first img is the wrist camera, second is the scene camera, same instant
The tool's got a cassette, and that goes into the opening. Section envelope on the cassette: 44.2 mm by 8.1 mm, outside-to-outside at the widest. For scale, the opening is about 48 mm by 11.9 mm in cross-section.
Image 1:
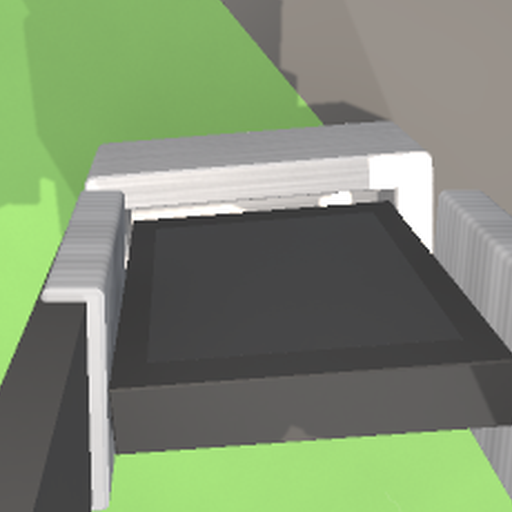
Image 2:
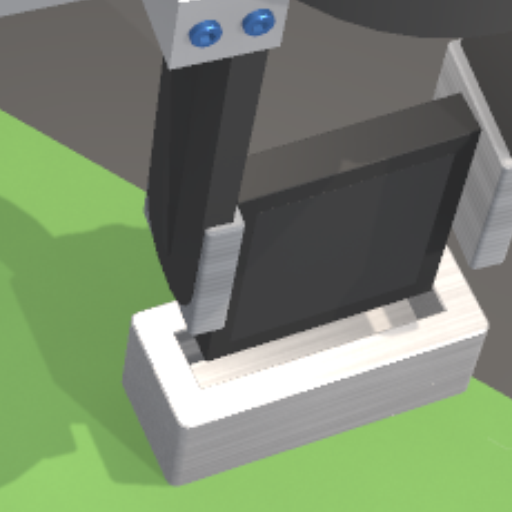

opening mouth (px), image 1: (261, 231)
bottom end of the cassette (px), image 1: (262, 232)
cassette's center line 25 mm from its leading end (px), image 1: (281, 298)
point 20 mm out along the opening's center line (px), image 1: (275, 281)
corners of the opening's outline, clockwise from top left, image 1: (123, 210), (396, 189), (397, 252), (130, 272)
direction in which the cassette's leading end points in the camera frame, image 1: [0.00, -0.22, 0.97]
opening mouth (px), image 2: (311, 321)
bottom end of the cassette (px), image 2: (310, 308)
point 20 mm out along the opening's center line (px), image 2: (326, 262)
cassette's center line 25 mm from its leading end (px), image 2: (329, 232)
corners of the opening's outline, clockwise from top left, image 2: (175, 333), (417, 257), (445, 309), (201, 388)
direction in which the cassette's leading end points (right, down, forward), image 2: [-0.08, 0.52, 0.85]
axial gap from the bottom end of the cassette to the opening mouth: 0.003 m
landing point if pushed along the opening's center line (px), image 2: (308, 316)
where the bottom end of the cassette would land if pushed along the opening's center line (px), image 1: (260, 226)
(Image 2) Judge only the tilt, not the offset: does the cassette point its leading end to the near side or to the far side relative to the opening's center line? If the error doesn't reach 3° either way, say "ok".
ok
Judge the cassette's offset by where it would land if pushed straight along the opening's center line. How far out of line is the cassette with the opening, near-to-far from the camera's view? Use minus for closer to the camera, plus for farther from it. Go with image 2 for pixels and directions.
+1 mm
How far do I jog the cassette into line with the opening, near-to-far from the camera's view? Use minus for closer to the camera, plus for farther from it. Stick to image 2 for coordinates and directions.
-1 mm
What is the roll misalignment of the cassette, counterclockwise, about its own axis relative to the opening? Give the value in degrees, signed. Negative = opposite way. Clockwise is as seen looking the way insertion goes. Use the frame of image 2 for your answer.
0
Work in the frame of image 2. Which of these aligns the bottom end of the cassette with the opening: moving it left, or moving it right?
right
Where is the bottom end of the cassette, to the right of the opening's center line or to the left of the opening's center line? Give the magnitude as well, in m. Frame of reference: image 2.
0.001 m left
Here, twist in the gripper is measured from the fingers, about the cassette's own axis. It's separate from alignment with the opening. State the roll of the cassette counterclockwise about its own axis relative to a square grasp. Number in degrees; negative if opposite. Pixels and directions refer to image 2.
+5
